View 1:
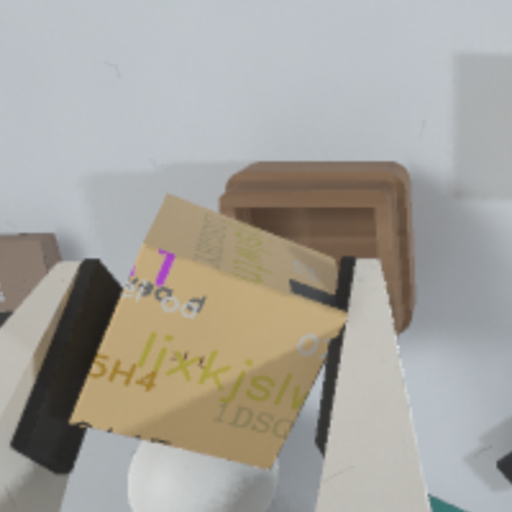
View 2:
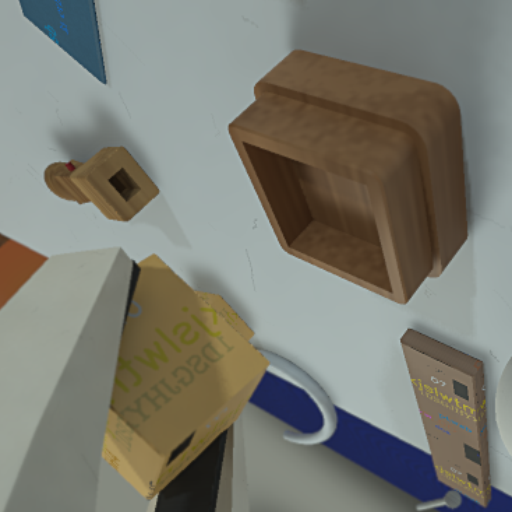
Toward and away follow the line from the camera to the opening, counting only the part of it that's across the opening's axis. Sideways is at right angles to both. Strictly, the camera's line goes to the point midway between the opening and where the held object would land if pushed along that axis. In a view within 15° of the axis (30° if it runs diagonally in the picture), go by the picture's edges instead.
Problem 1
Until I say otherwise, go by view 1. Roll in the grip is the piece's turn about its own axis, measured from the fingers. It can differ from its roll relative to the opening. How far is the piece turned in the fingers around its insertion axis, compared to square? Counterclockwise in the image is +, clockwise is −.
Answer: -30°
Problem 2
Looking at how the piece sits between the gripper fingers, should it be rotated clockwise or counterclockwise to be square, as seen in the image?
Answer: Counterclockwise
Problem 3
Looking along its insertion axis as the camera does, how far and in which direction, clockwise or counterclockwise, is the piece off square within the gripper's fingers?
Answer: It's 30° clockwise off square in the fingers.
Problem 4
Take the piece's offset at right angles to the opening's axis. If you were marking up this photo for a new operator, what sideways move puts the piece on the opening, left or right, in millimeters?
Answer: Right, 6.4 mm
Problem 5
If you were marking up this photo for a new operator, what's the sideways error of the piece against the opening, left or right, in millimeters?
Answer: Left, 6.4 mm
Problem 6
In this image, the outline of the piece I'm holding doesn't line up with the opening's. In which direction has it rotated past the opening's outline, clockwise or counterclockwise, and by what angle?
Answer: Clockwise, 29°.
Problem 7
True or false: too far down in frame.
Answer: False
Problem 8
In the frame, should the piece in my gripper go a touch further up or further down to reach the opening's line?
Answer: down
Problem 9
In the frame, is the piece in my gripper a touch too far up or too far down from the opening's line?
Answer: up
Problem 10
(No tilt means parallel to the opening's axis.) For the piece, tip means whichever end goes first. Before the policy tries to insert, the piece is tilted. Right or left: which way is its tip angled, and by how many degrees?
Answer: Left, 16 degrees
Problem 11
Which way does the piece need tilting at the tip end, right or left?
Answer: Right
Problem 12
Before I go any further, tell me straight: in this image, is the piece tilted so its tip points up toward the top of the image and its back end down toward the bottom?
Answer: Yes
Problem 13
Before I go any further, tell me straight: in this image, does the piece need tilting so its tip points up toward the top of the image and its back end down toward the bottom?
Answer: No
